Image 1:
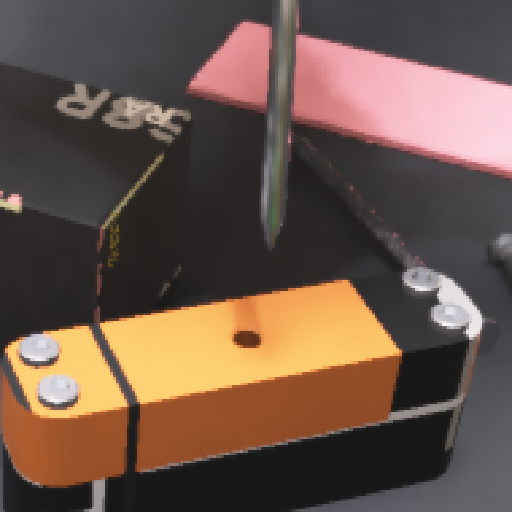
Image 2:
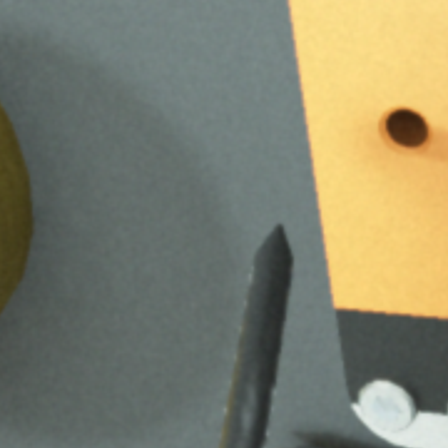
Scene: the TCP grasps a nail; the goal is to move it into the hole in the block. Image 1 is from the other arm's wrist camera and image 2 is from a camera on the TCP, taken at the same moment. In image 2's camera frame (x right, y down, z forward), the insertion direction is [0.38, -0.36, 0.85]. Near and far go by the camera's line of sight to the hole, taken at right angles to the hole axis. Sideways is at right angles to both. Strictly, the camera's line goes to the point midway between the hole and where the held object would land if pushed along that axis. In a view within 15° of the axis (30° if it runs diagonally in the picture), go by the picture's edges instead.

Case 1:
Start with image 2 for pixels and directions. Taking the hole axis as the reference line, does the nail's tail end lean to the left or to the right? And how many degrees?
Right, 14°
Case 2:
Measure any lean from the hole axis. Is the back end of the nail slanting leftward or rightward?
It slants rightward.
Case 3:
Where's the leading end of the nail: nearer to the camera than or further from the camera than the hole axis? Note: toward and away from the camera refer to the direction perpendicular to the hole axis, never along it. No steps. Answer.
Further
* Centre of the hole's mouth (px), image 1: [247, 336]
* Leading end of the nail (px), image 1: [270, 250]
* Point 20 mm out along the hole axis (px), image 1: [261, 216]
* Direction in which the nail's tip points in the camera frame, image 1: [-0.03, 0.90, 0.43]
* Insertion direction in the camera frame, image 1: [-0.05, 0.77, 0.64]
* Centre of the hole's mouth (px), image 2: [405, 131]
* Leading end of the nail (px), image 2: [279, 226]
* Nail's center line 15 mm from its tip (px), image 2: [260, 341]
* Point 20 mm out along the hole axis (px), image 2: [332, 249]
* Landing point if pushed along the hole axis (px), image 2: [350, 120]
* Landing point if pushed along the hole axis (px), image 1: [256, 360]
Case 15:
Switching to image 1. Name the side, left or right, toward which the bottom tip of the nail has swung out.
right
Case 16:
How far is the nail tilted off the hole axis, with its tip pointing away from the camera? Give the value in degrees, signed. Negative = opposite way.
-15
